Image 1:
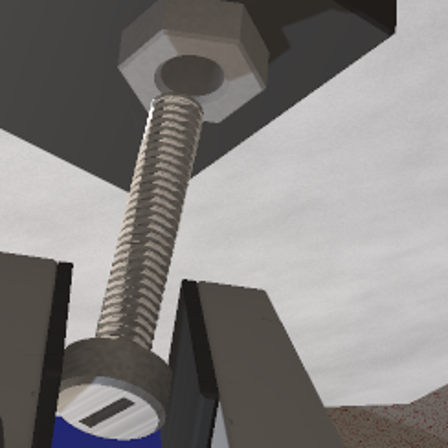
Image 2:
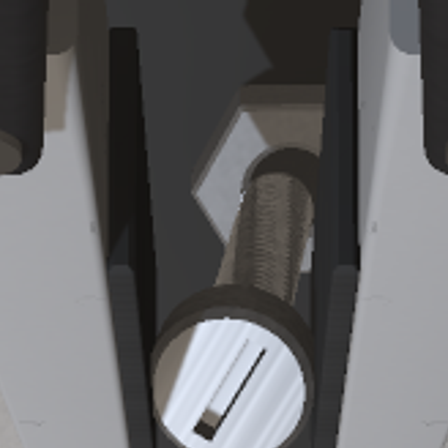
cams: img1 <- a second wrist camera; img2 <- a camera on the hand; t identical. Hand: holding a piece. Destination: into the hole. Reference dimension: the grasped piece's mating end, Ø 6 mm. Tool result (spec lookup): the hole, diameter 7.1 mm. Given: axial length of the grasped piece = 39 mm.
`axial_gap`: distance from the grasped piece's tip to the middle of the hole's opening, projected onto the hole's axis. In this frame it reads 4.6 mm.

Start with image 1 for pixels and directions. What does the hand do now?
Tilt the piece's rear end 6° to the right and 2° away from the viewer, pivoting on its tip. Shift the piece 1.2 mm to the right and 0.6 mm away from the viewer. Then guide it straight in.
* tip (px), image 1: [177, 108]
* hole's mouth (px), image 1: [191, 80]
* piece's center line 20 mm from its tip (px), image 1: [143, 255]
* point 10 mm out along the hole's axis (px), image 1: [184, 153]
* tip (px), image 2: [277, 206]
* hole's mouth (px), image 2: [291, 192]
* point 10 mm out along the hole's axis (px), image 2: [294, 235]
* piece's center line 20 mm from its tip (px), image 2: [254, 292]
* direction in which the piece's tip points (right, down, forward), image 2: [0.10, -0.53, 0.84]
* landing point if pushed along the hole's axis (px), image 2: [276, 186]
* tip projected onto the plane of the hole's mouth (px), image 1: [181, 75]

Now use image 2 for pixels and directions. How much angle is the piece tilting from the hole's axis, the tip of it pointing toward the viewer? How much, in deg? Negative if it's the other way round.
-2

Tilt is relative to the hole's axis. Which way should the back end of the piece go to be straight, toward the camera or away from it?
Away from the camera, by 2°.

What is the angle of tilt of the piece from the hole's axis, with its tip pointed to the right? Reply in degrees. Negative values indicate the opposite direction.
6

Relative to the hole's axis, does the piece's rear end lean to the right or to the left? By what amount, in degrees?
left, 6°
